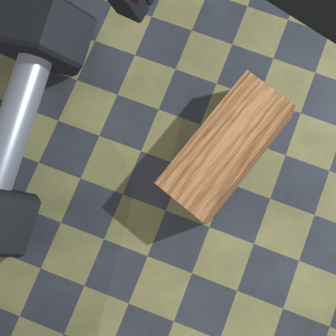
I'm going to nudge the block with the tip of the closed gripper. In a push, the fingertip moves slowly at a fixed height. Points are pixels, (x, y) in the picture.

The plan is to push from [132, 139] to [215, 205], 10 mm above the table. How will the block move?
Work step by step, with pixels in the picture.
In the picture, it goes mostly right.
The center of mass is at [227, 147].
The push's line passes below the center of mass.
Pushing right, below the center of mass, turns it counterclockwise.
Answer: It slides, and turns counterclockwise by about 40° (seen from above).
